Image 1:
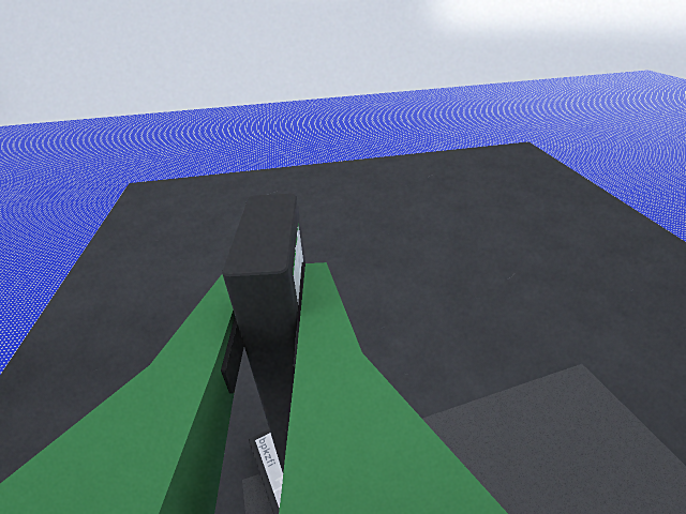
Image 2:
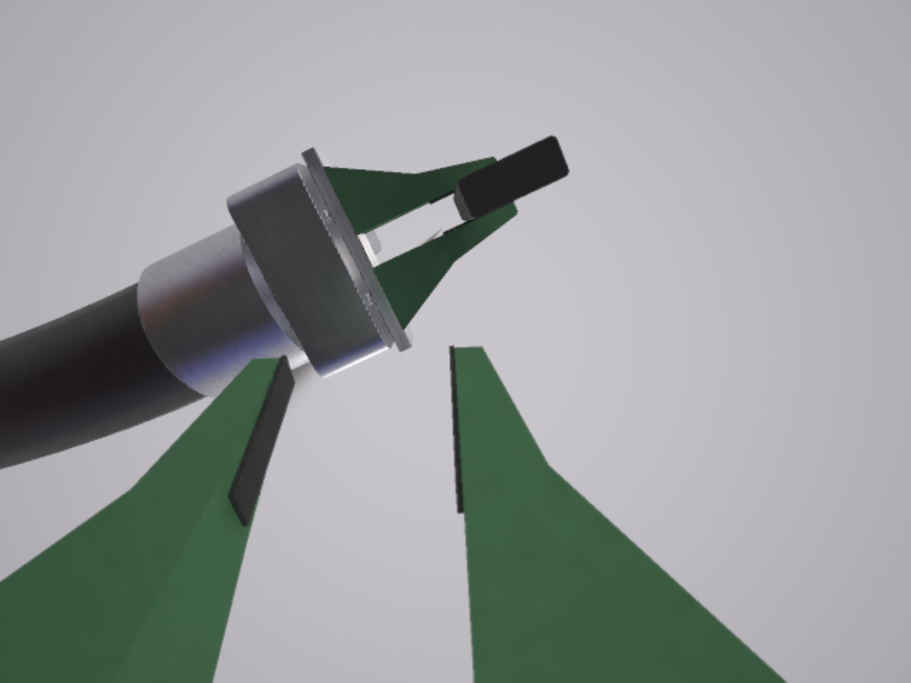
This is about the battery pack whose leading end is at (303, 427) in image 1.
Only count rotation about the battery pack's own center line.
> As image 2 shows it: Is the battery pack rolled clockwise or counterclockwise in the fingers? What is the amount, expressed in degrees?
0°
